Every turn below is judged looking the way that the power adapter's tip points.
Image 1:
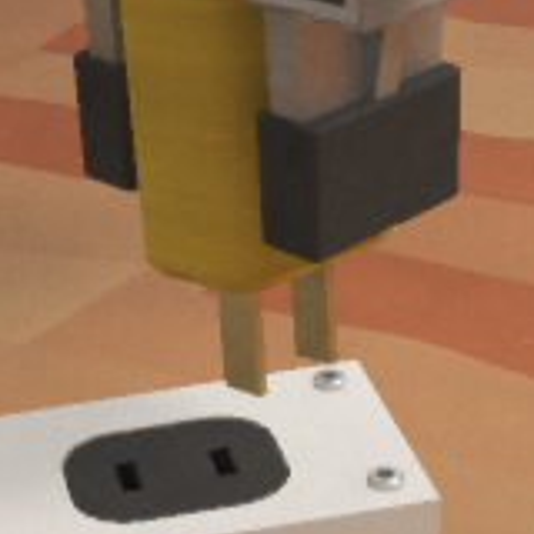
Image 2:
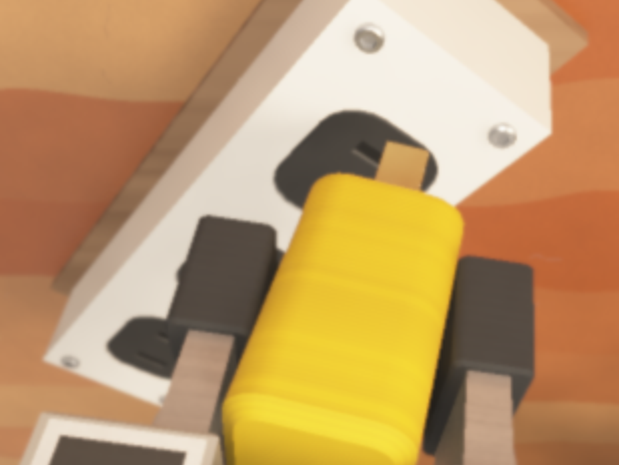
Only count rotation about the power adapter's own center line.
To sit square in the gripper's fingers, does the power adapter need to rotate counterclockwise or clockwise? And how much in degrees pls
0°

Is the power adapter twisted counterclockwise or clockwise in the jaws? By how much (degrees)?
0°

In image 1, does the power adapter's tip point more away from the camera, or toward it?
away
